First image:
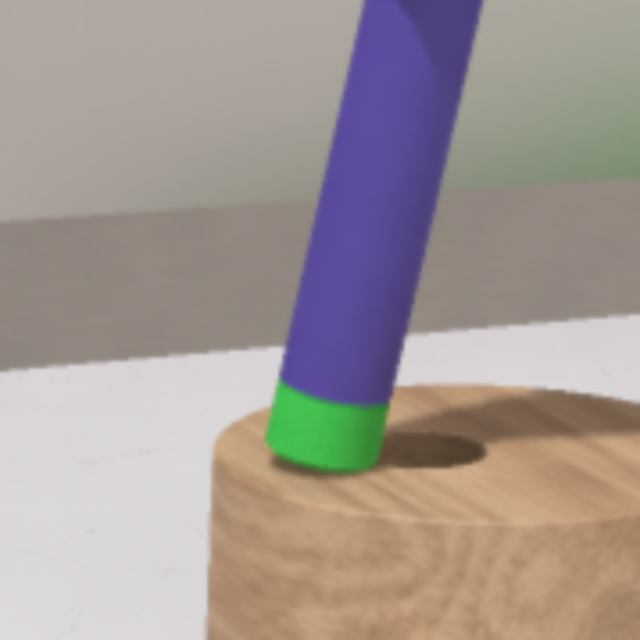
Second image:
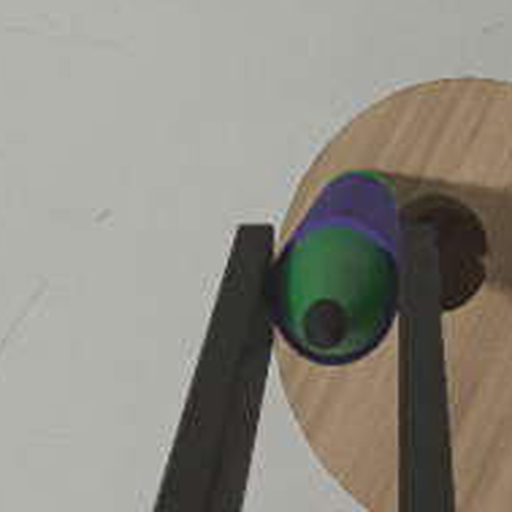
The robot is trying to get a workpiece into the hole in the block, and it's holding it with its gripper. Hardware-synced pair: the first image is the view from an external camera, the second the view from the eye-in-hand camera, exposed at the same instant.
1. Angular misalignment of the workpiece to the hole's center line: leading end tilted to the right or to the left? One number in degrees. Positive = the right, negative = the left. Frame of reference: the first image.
-10.3
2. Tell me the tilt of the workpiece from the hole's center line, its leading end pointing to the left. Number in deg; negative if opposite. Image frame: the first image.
10.3
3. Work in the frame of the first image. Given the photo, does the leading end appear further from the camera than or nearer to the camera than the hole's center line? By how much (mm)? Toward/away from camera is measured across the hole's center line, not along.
9.6 mm nearer
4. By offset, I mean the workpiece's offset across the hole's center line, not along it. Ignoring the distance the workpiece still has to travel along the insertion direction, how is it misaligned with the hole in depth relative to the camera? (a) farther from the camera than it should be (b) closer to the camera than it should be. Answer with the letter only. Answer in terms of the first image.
b
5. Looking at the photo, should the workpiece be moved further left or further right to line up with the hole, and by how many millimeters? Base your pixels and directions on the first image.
Further right, 15.1 mm
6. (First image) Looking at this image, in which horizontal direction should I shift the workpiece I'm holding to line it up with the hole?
To the right.
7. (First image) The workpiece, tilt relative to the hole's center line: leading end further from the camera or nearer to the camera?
further
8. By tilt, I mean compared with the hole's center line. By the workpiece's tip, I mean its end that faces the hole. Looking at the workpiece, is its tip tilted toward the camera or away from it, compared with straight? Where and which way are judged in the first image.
away
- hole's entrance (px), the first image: (418, 450)
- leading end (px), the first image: (319, 454)
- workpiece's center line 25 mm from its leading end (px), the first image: (355, 299)
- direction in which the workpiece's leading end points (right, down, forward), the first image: [-0.24, 0.96, 0.13]
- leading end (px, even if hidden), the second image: (357, 214)
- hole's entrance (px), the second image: (436, 252)
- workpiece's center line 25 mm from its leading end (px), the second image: (352, 230)
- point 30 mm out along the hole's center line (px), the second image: (429, 246)
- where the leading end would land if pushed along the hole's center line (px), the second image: (357, 214)
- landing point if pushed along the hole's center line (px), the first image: (319, 464)
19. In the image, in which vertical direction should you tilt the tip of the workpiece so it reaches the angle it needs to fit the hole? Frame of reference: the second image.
Down
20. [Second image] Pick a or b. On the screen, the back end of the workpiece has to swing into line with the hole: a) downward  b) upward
b
